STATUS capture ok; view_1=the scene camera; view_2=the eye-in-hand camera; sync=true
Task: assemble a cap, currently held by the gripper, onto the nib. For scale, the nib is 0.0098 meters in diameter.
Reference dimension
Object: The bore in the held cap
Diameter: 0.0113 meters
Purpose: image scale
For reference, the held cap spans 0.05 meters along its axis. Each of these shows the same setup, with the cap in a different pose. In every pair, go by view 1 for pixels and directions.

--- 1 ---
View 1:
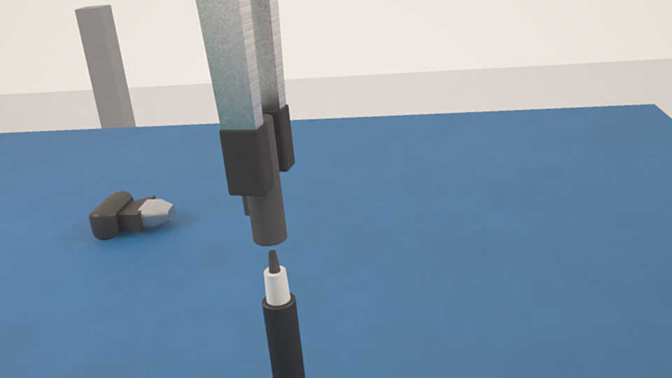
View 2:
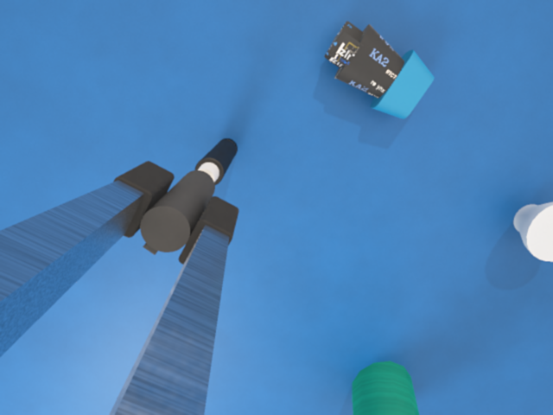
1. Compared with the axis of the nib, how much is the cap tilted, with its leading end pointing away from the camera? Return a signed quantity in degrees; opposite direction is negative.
0
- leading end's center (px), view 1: [270, 238]

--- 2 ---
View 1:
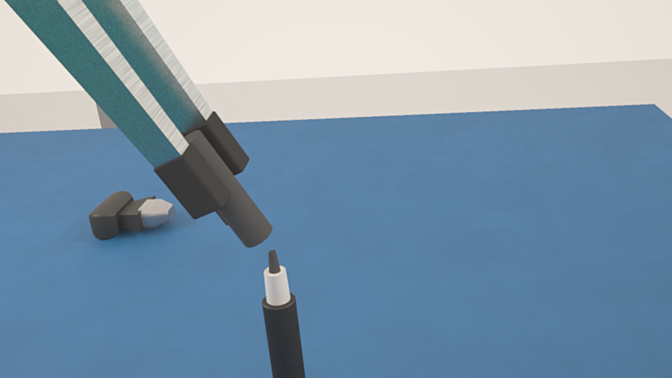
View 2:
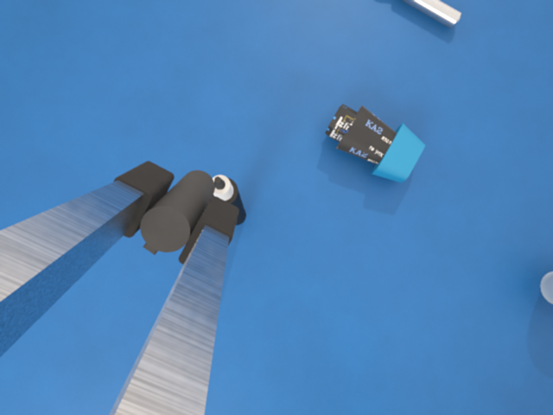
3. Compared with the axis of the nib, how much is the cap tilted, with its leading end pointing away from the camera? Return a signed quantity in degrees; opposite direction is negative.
2
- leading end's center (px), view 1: [258, 236]

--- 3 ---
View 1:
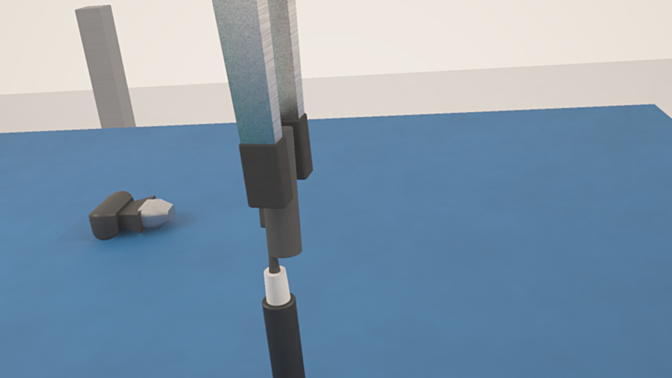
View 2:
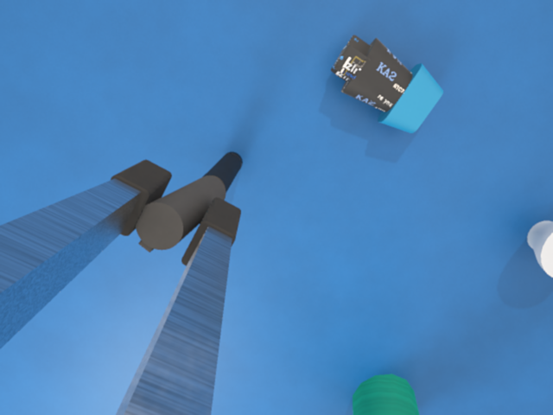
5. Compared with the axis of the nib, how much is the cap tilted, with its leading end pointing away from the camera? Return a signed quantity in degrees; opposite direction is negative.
-6
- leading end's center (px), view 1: [285, 251]

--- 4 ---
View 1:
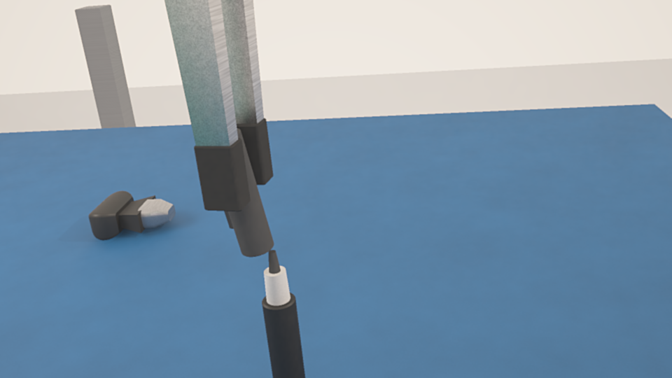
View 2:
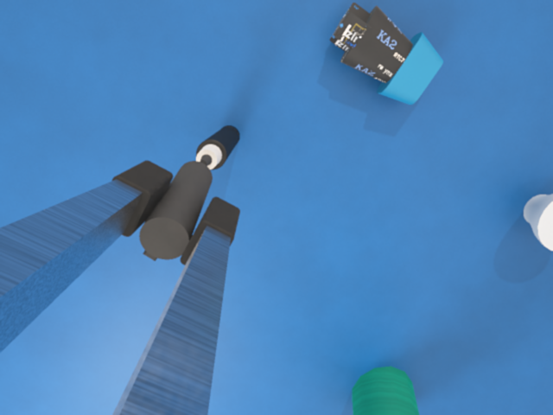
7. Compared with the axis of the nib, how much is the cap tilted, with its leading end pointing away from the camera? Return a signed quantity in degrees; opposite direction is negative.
1
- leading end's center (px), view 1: [257, 248]

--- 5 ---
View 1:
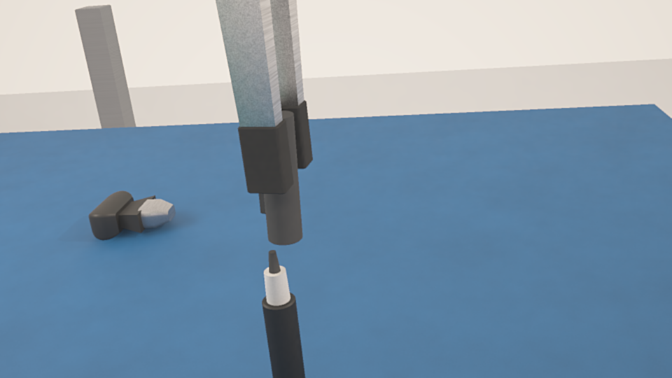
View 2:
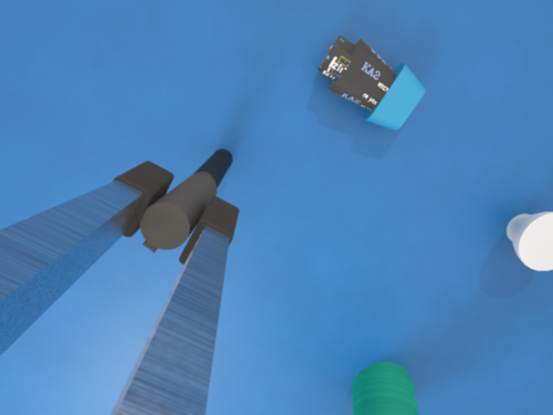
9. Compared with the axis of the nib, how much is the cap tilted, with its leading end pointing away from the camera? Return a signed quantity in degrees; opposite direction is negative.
-1
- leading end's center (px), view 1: [285, 238]
